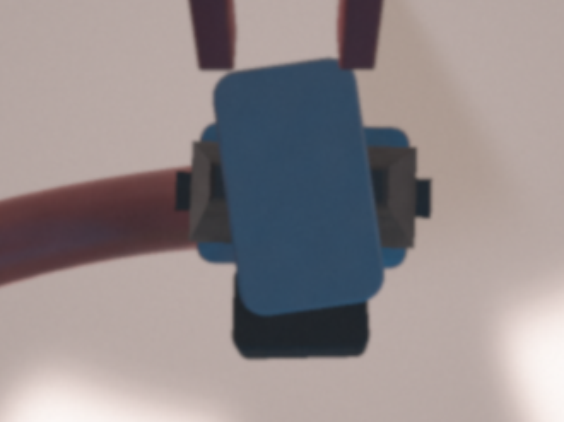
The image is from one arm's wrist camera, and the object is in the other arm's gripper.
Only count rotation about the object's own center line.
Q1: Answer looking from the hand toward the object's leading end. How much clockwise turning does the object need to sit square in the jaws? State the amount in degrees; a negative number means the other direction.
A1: -10
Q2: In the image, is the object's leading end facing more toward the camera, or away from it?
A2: toward
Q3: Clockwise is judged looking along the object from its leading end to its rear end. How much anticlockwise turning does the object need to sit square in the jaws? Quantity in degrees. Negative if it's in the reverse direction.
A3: -10
